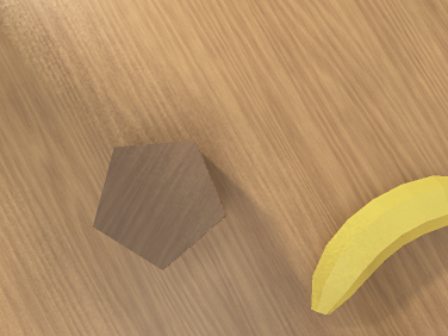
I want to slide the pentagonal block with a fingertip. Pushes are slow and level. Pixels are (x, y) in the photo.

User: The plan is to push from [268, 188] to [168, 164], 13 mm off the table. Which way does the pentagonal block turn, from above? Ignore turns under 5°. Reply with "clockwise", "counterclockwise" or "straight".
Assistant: counterclockwise
